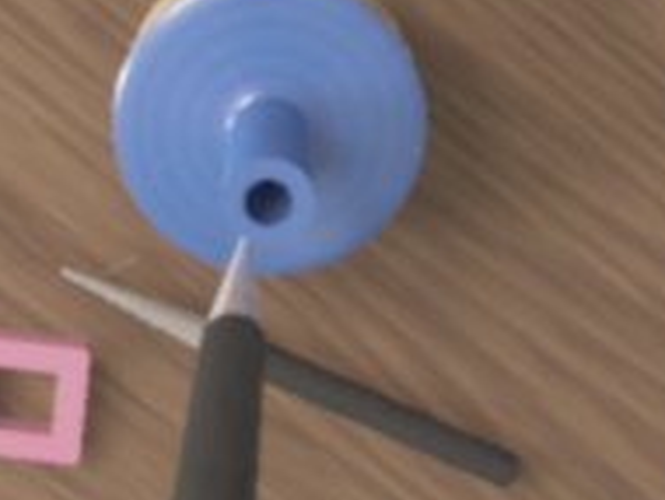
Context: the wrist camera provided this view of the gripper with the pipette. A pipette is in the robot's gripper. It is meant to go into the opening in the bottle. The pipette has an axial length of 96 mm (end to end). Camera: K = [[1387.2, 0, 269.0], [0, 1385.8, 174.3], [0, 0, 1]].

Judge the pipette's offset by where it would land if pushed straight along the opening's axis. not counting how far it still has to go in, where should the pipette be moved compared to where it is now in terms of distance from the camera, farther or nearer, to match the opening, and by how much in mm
nearer, 1 mm

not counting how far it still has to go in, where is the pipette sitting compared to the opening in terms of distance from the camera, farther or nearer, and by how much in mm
farther, 1 mm

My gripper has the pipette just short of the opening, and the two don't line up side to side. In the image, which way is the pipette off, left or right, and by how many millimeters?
Left, 3 mm

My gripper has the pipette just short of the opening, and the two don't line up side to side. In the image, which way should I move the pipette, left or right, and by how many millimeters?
Right, 3 mm

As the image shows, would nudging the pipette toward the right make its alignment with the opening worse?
No
